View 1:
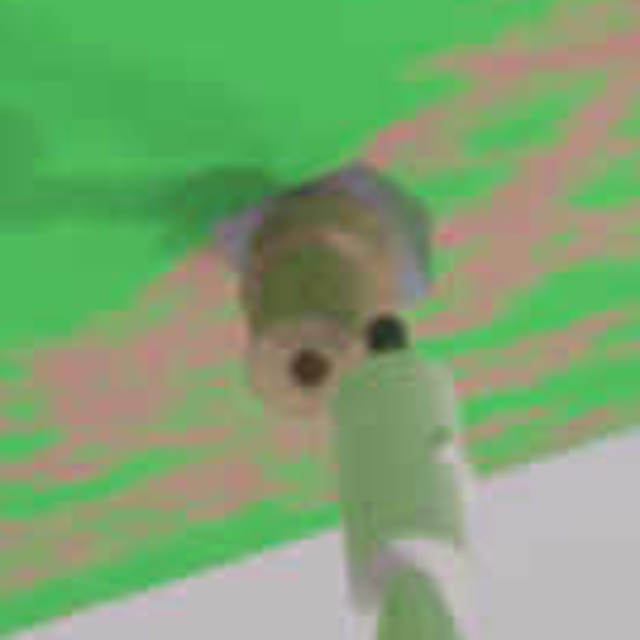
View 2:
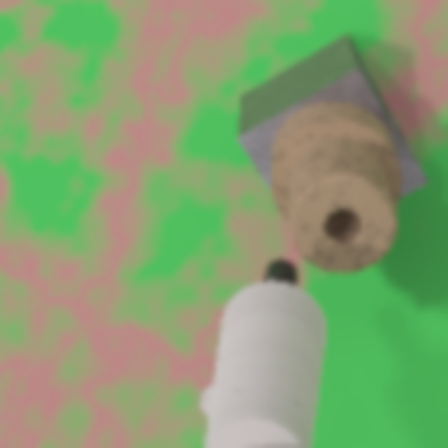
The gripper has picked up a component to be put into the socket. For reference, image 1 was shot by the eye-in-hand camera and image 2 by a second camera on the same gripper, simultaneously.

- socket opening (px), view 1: (307, 369)
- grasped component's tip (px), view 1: (385, 330)
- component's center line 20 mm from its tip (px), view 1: (401, 482)
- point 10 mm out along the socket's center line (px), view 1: (297, 443)
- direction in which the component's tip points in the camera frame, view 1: [-0.07, -0.31, 0.95]
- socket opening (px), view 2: (343, 226)
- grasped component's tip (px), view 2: (281, 272)
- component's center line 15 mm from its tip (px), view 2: (270, 353)
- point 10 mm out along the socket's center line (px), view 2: (350, 271)
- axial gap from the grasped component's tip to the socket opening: 0.4 mm
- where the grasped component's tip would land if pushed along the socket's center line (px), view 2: (281, 270)
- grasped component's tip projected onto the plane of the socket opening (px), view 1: (385, 327)
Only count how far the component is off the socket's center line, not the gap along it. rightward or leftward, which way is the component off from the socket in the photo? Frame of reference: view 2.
leftward
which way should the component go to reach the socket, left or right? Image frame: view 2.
right
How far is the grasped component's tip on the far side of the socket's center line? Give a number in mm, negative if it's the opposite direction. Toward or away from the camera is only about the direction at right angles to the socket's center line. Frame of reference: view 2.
+4.5
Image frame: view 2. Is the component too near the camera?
No
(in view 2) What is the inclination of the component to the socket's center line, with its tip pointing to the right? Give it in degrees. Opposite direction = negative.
+5
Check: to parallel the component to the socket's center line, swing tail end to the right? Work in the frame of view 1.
no
